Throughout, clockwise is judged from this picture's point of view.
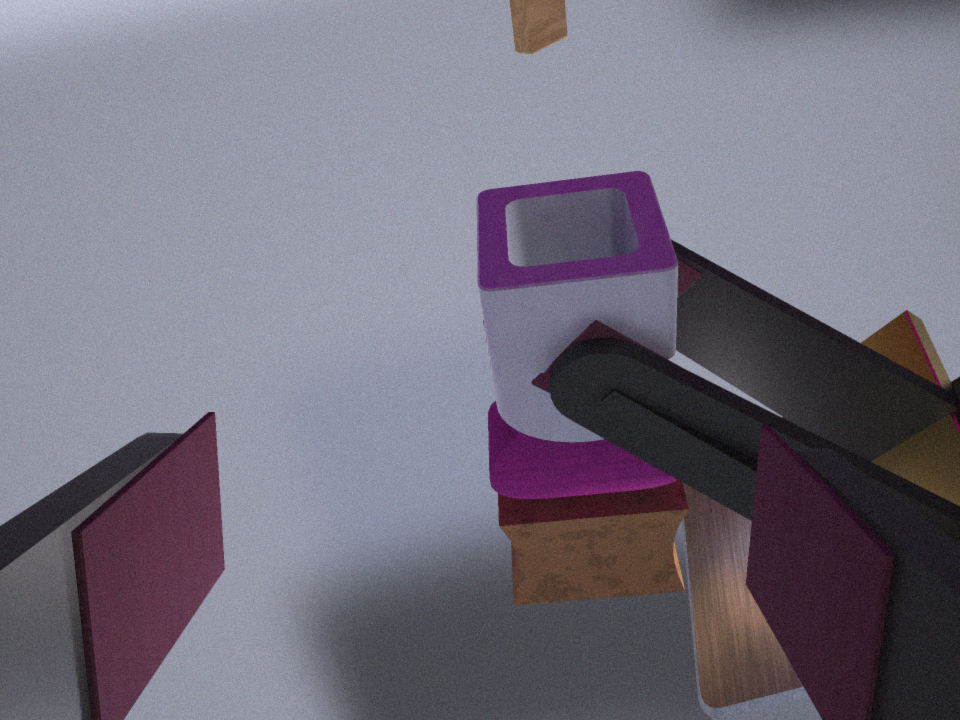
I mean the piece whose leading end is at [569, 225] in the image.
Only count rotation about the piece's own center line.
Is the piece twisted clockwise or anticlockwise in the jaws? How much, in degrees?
4 degrees anticlockwise
